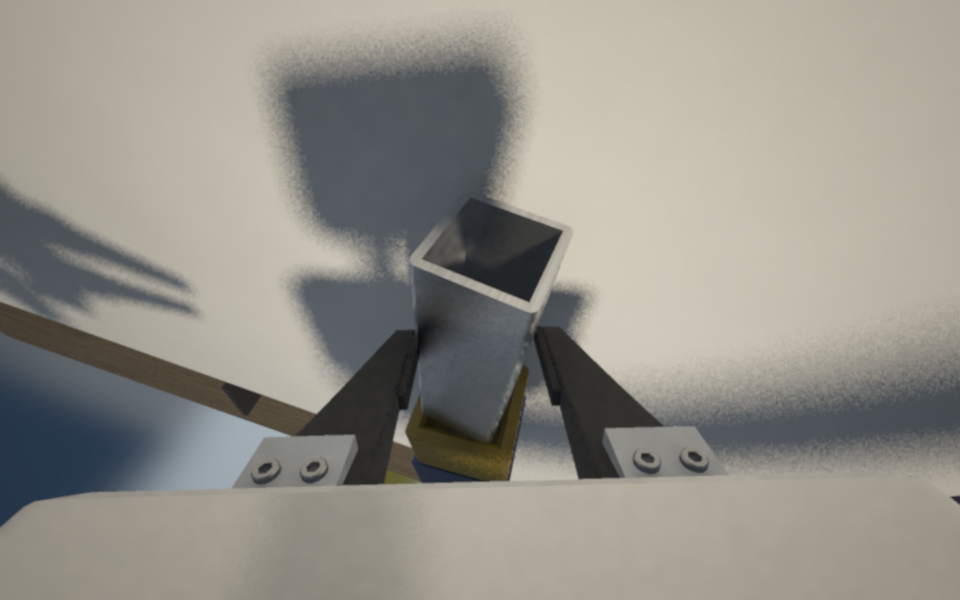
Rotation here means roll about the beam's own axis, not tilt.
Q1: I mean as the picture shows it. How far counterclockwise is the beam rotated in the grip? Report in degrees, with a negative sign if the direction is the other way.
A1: -26
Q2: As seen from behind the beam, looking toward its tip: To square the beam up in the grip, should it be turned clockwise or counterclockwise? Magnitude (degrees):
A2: 26 degrees counterclockwise
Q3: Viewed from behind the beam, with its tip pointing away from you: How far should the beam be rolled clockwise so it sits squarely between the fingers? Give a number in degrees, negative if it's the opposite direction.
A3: -26
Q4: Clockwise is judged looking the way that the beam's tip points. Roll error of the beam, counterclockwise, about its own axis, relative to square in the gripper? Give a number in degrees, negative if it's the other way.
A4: -26
